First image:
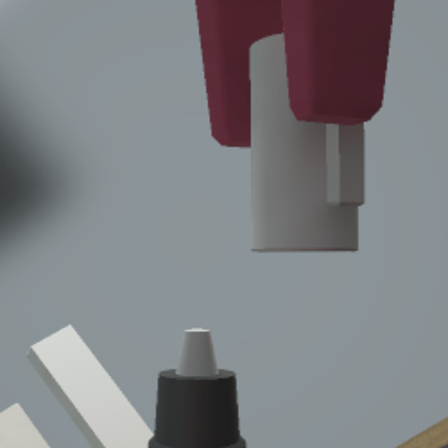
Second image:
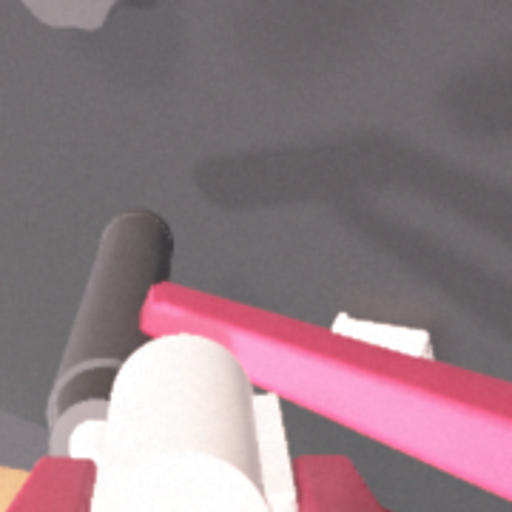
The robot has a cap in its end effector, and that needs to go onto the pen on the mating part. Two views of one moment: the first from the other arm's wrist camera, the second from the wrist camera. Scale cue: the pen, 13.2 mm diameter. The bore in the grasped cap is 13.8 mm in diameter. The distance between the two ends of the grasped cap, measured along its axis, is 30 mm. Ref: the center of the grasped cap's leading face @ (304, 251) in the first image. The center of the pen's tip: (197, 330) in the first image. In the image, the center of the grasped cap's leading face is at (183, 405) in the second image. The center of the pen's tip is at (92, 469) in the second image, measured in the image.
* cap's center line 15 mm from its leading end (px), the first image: (303, 150)
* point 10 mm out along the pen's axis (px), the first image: (197, 265)
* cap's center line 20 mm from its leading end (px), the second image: (181, 488)
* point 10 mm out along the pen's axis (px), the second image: (84, 508)
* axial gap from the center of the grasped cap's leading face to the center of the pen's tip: 12.1 mm
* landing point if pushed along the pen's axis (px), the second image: (184, 366)
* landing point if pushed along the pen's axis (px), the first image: (304, 333)
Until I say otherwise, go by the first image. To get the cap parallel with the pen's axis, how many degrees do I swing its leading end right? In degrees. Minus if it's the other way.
0
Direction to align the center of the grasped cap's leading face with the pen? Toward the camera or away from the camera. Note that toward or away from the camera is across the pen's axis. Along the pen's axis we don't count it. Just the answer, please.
away
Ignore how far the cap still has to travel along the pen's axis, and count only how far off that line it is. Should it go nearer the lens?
No
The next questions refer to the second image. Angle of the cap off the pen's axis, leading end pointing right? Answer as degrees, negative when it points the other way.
0
